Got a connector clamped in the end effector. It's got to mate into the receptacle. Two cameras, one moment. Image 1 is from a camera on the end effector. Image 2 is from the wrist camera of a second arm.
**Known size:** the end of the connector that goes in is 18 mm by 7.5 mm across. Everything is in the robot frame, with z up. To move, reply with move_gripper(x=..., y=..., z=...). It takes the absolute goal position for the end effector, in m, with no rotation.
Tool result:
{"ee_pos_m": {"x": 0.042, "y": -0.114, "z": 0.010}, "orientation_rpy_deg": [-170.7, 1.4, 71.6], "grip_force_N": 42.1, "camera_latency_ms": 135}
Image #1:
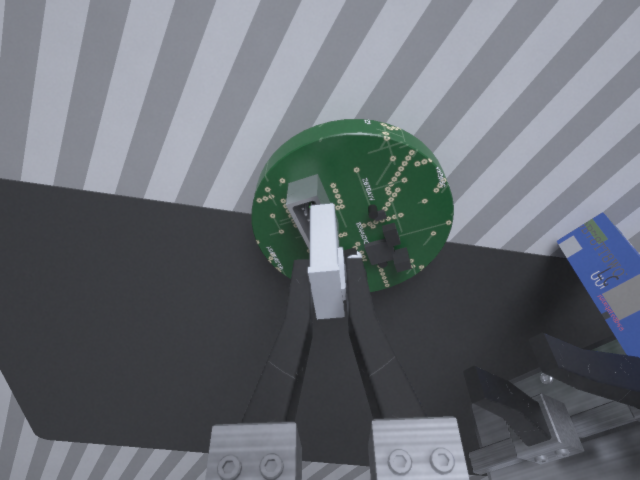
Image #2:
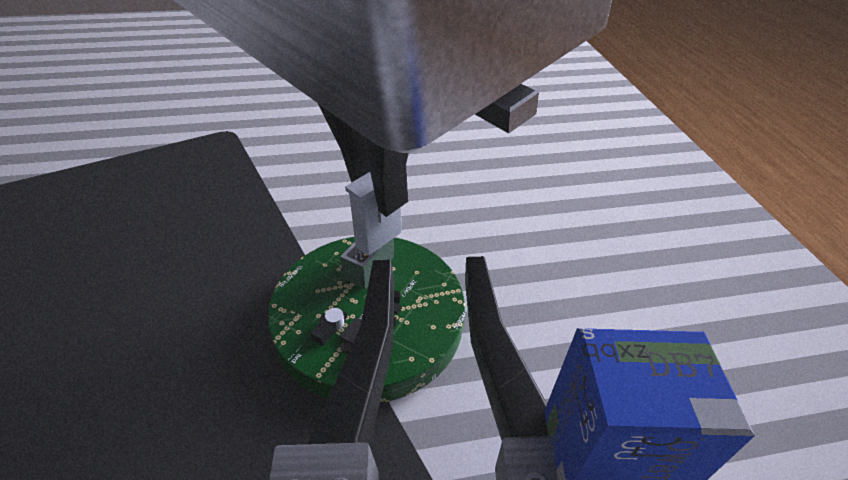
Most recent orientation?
[-170.7, 1.4, 71.6]
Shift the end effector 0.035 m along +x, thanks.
move_gripper(x=0.077, y=-0.114, z=0.010)
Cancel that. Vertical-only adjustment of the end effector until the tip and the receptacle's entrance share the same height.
move_gripper(x=0.042, y=-0.114, z=0.006)
